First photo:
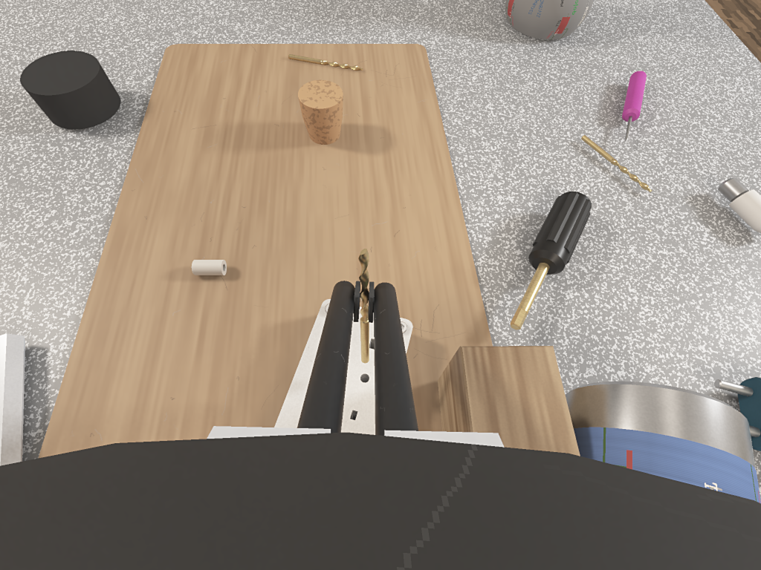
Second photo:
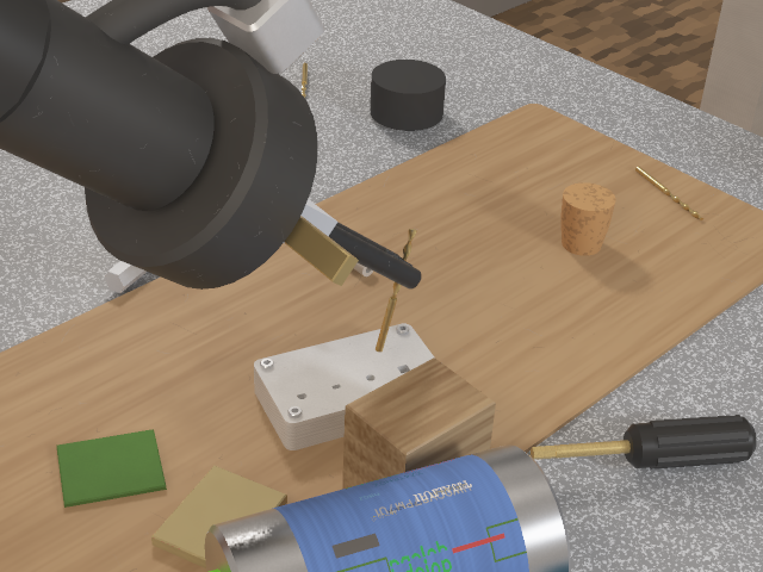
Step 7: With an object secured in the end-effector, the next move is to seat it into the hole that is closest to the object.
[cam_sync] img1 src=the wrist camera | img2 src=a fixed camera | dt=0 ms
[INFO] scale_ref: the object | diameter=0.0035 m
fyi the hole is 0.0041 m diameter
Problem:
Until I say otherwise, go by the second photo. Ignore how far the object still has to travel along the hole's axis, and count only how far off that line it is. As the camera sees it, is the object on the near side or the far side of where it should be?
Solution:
the far side

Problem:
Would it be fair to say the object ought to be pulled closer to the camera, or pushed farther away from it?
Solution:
pulled

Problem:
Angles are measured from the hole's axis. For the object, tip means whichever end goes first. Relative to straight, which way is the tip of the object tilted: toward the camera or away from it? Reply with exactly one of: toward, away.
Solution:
toward

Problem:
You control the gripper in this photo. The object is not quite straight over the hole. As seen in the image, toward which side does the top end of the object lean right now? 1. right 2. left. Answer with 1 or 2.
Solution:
1

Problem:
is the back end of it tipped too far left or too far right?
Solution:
right

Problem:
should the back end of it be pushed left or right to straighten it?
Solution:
left

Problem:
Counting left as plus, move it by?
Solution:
3.0 mm
